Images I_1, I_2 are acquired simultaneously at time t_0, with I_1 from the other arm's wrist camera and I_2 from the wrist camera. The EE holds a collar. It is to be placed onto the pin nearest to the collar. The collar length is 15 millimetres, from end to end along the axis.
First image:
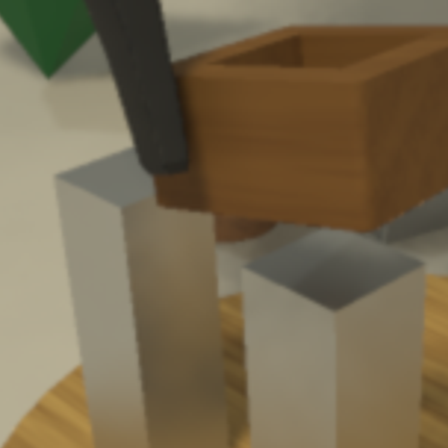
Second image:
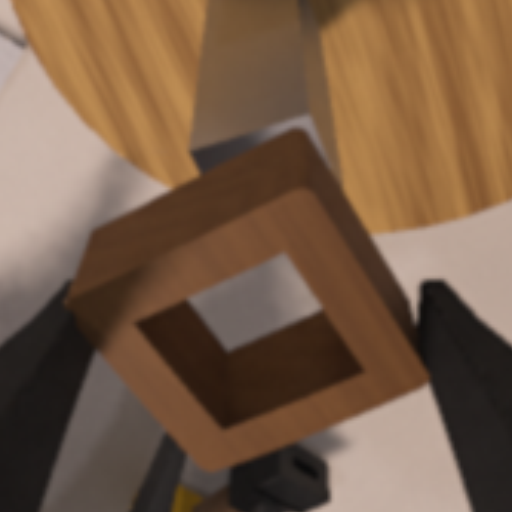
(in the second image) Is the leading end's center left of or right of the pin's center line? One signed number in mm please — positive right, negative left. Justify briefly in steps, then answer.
Leading end at (253, 272), pin at (269, 181)
Gap along the axis ≈ 13.6 mm
Pushed straight on, it lands at (253, 205)
Its miss has a component of 16.2 px left
Scale that way ≈ 7.35 px/mm
Offset = 16.2 / 7.35 = 2.2 mm
Final answer: -2.2

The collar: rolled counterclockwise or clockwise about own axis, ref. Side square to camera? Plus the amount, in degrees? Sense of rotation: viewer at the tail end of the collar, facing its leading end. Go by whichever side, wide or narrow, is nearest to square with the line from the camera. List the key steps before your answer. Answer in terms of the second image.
Across its leading end, its midline runs from (152, 318) to (361, 220)
Square to the camera, that would run from (132, 268) to (374, 274)
So it's rolled about 31° counterclockwise
Final answer: counterclockwise, 31 deg

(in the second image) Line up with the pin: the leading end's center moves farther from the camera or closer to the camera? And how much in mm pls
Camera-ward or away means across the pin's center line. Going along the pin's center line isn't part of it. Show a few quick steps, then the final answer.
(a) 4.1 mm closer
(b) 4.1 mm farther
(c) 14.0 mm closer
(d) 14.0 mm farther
The second image: leading end at (253, 272), pin at (269, 181)
The first image: leading end at (331, 181), pin at (333, 265)
Let g be the gap along the axis, d the offset away from the second image's camera, and s the offset to the right in the second image
s ≈ -2.2 mm
In the second image it looks 11.4 mm out along the axis: 0.6 g + 0.8 d + 0.01 s = 11.4
In the first image it looks 9.8 mm out along the axis: 0.88 g - 0.42 d + 0.21 s = 9.8
Solving: g = 13.6 mm, d = 4.1 mm
Final answer: a

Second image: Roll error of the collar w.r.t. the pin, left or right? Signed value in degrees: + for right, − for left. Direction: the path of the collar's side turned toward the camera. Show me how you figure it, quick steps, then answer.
Across its leading end, its midline runs from (152, 318) to (361, 220)
Matched to the pin, that would run from (142, 303) to (369, 237)
So it's rolled about 10° left
Final answer: -10

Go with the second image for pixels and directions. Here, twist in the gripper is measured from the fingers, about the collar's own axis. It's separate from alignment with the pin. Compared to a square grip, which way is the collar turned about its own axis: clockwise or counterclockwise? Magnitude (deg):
counterclockwise, 30 deg

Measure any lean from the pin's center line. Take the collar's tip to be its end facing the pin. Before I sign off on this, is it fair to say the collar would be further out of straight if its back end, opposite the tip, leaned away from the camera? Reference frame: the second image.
No

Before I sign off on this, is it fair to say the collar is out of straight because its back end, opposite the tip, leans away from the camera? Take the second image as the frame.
No
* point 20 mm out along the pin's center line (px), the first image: (332, 115)
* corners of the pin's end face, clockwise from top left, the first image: (241, 266), (332, 223), (426, 263), (335, 312)
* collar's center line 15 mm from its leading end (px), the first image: (319, 52)
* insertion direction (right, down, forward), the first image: [0.03, 0.84, 0.55]
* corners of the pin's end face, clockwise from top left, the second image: (188, 151), (309, 114), (346, 209), (233, 241)
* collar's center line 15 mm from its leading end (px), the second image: (251, 347)
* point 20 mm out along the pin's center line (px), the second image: (271, 285)
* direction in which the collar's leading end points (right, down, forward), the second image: [0.03, -0.31, 0.95]
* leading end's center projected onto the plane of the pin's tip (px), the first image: (332, 282)

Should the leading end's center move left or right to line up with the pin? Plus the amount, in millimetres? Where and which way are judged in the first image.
right, 0.2 mm

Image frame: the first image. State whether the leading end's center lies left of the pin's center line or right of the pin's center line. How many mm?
left, 0.2 mm

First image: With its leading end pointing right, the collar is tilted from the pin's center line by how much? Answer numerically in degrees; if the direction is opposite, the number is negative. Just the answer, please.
5

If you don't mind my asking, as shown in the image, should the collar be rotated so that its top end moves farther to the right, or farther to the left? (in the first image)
Its top end should move 5° farther to the right.
